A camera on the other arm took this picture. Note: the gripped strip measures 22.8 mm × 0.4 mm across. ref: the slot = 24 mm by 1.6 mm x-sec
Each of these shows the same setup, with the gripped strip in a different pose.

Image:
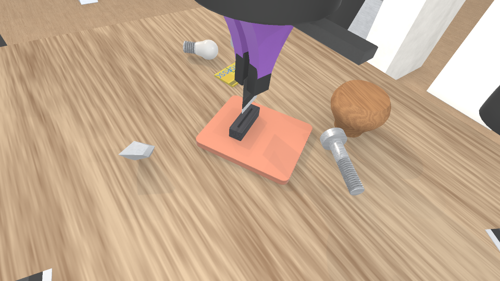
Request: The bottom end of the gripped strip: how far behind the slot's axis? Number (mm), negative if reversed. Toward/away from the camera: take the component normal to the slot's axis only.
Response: 0.9
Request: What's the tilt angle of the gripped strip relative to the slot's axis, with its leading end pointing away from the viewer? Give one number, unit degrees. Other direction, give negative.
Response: -3
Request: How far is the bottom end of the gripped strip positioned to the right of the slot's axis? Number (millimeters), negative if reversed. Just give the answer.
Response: 2.1
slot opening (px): (245, 117)

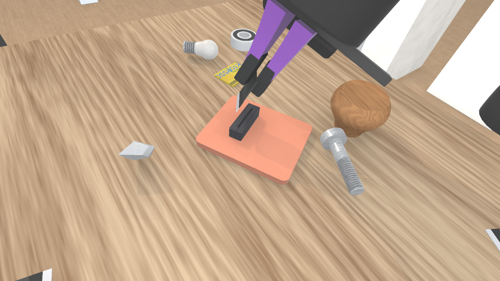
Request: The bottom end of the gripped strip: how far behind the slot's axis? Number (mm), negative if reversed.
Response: 3.2
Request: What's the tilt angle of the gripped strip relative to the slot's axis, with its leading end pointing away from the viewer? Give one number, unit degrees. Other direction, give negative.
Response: -11
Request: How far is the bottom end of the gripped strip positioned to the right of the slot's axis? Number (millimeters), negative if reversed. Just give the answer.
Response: -7.4
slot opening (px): (245, 117)

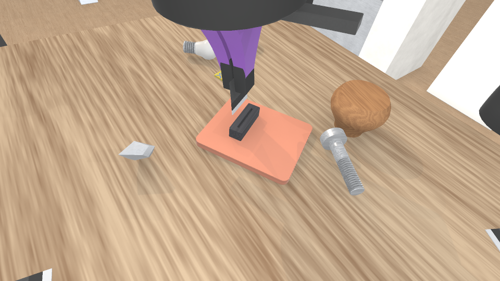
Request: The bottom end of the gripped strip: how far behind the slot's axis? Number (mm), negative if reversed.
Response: 1.9
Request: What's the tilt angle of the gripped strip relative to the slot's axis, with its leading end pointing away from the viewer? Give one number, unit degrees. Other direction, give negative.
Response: -3
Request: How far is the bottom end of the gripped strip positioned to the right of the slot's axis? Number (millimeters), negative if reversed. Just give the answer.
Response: -4.8
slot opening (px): (245, 117)

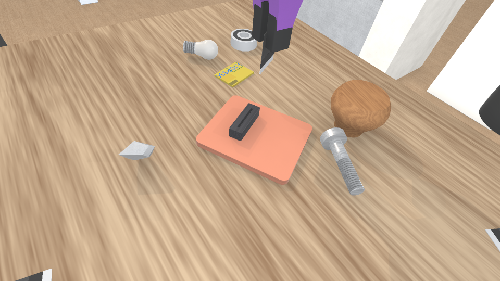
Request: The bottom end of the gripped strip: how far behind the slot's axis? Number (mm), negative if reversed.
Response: 13.6
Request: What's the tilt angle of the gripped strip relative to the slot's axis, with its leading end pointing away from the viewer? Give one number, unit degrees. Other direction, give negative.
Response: -2
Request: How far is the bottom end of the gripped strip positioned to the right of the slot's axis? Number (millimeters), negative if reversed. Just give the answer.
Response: 10.2
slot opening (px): (245, 117)

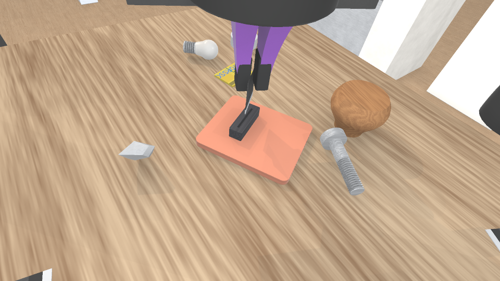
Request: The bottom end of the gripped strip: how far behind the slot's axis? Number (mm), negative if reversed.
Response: 3.7
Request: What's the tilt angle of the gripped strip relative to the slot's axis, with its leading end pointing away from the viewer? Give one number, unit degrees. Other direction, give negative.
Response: 0
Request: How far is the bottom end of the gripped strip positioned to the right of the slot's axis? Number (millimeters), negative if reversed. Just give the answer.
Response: 1.5
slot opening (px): (245, 117)

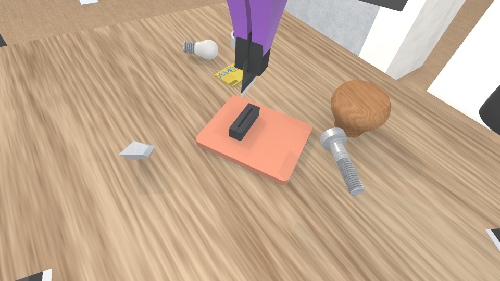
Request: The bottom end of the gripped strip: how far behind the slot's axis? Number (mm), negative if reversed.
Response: 0.0
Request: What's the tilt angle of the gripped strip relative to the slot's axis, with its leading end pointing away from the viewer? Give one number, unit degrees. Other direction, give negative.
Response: 0
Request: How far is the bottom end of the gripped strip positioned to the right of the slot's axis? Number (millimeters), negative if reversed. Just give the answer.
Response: 0.0
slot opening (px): (245, 117)

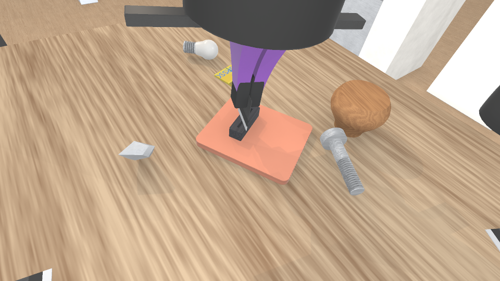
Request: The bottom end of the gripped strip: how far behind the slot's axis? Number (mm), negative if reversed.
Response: -5.0
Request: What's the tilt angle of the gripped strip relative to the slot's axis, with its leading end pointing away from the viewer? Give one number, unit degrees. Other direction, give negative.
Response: -2
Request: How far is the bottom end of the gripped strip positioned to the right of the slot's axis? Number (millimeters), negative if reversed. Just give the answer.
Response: -2.2
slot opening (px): (245, 117)

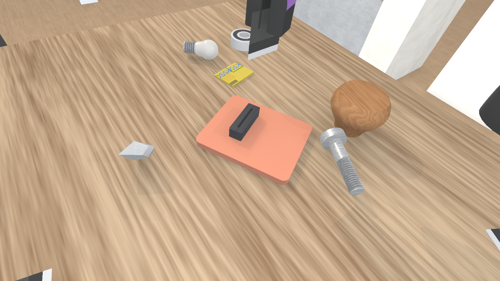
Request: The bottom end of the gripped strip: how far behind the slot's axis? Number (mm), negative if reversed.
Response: -2.8
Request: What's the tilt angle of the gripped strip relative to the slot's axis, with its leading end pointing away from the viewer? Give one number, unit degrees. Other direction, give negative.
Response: 1
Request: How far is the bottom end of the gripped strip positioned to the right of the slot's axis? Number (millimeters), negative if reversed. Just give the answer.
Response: 6.5
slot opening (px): (245, 117)
